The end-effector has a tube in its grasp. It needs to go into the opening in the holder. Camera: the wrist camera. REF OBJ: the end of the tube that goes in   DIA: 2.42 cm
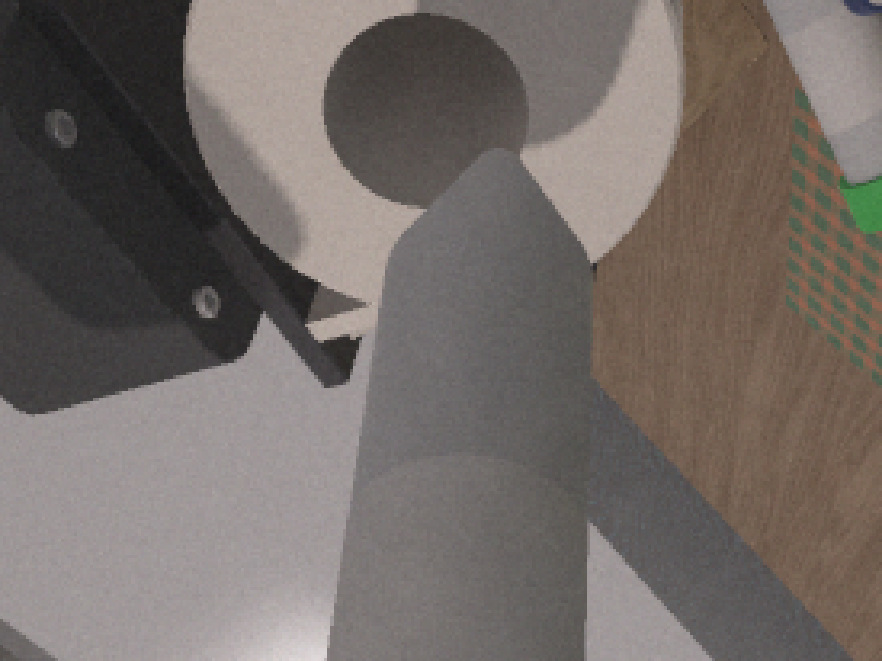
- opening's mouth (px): (425, 117)
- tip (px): (498, 170)
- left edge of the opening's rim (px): (322, 106)
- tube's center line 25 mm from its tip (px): (486, 309)
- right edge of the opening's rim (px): (527, 129)
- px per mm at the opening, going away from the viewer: 7.3
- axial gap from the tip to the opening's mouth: 10.5 mm
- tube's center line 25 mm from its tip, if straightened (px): (486, 309)
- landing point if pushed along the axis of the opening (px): (503, 118)
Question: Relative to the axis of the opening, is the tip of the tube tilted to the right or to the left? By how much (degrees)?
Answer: 0 degrees
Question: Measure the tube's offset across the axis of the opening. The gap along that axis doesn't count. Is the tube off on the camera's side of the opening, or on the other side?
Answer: the camera's side
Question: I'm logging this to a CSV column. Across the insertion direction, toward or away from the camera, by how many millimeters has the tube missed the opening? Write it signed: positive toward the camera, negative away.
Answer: 1.2
